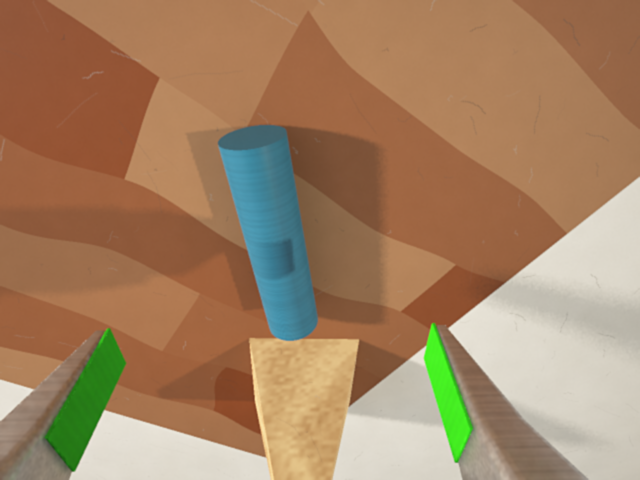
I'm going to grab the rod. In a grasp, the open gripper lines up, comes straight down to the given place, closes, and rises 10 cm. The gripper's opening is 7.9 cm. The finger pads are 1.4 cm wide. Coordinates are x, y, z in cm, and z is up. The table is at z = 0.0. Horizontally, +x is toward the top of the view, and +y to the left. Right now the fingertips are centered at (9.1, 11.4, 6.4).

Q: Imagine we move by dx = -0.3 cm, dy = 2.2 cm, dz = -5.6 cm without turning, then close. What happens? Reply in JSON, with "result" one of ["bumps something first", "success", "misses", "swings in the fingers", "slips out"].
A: {"result": "success"}
